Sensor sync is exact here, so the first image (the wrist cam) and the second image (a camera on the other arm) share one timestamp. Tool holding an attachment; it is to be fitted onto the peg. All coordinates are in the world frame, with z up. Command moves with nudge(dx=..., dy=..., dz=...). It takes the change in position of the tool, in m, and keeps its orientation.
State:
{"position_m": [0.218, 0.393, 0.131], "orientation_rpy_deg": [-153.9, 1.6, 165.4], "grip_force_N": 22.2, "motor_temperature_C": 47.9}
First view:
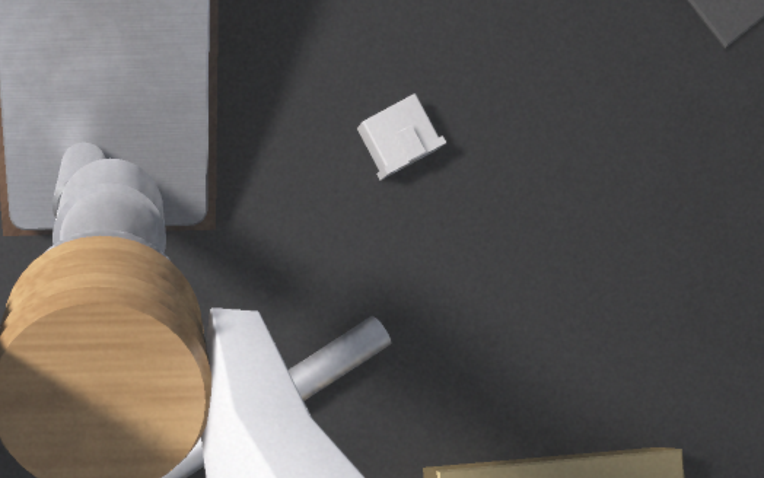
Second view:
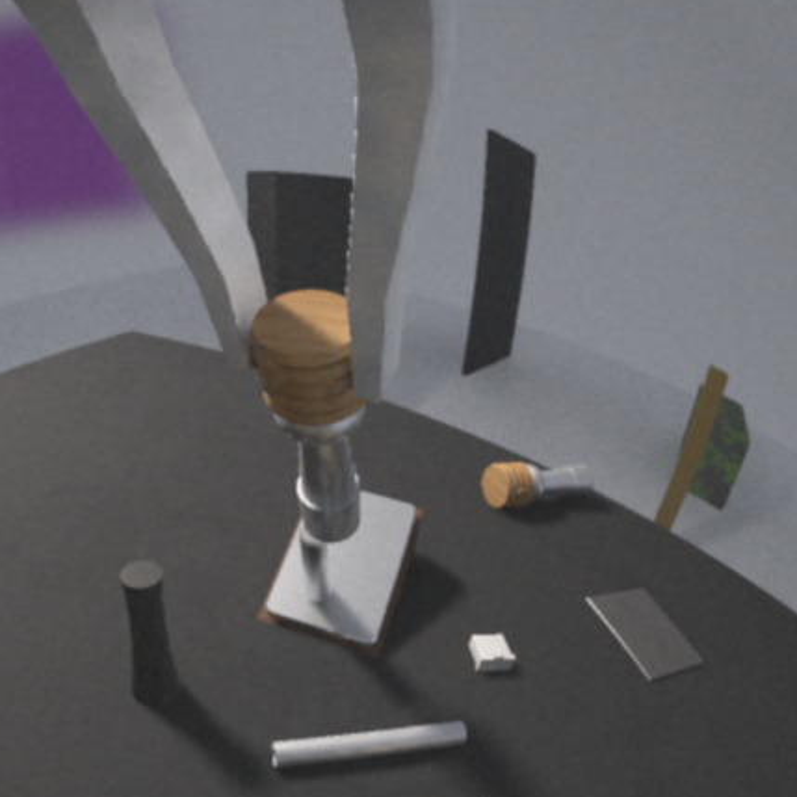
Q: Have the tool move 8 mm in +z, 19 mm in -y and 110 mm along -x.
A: nudge(dx=-0.110, dy=-0.019, dz=0.008)
